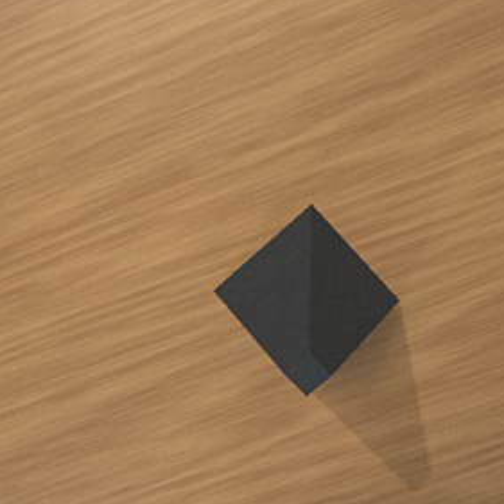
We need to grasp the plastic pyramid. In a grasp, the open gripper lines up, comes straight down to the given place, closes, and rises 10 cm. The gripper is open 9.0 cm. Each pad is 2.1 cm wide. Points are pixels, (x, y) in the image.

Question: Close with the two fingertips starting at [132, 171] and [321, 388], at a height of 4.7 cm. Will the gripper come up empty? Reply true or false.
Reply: false
